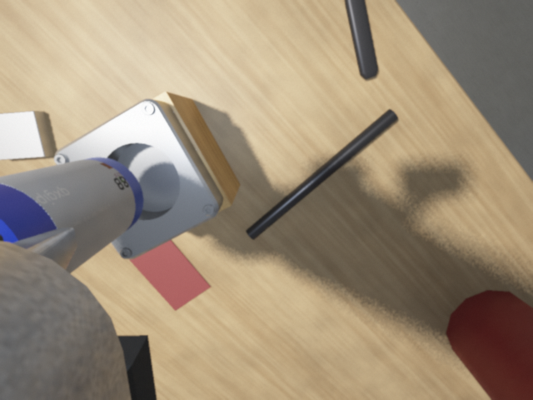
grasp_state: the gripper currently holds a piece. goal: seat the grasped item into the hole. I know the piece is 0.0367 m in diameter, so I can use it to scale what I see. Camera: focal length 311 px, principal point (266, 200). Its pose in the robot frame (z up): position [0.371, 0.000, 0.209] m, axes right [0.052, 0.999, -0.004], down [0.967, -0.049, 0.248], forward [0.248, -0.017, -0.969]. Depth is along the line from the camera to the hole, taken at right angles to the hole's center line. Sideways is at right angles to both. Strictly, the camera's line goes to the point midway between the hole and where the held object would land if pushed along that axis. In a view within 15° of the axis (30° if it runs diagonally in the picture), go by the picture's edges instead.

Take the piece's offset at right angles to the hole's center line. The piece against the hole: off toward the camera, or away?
away
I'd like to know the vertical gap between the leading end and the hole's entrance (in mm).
21.2 mm
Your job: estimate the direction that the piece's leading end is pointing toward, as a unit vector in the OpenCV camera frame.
[0.02, -0.25, 0.97]
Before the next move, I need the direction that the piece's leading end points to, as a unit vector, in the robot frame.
[0.00, 0.02, -1.00]
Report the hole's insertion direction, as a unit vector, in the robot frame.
[0.00, 0.00, -1.00]
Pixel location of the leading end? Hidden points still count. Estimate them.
(106, 195)
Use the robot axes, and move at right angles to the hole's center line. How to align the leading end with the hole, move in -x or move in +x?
-x
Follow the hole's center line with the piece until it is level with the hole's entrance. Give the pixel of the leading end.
(126, 186)
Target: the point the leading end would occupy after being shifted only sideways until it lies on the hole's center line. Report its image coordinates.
(122, 191)
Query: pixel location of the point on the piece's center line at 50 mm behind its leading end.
(22, 234)
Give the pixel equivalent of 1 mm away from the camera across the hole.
1.8
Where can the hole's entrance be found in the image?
(140, 182)
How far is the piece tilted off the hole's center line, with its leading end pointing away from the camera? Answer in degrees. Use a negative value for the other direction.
-1
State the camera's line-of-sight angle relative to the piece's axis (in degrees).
31°
